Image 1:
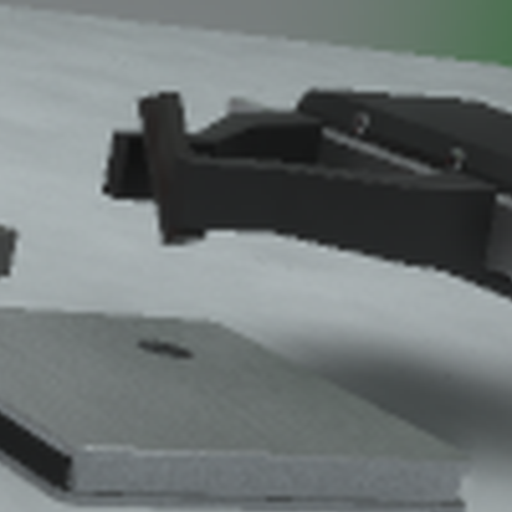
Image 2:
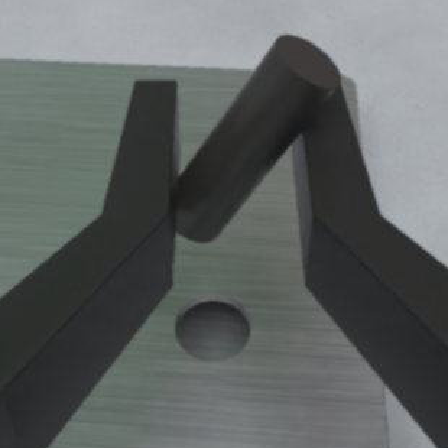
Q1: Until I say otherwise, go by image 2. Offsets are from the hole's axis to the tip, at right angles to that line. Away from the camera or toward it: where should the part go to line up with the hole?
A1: Toward it
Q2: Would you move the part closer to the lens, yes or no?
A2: Yes
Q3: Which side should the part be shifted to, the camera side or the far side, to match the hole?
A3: The camera side, 3.1 mm.
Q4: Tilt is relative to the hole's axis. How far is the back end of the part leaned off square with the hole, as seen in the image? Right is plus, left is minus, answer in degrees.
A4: 29°
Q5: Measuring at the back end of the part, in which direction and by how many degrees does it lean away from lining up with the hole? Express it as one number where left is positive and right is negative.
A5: -29°
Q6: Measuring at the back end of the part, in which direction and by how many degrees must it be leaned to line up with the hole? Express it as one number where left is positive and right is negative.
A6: +29°
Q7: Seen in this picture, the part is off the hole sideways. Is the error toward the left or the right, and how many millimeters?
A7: Toward the left, 2.9 mm
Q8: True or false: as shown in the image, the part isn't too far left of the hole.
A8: False
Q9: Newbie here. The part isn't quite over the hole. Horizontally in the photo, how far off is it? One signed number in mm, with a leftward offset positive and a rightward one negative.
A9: +2.9 mm
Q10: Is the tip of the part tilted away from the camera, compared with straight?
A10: No
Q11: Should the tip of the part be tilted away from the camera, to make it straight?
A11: Yes
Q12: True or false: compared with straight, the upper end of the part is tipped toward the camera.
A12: False
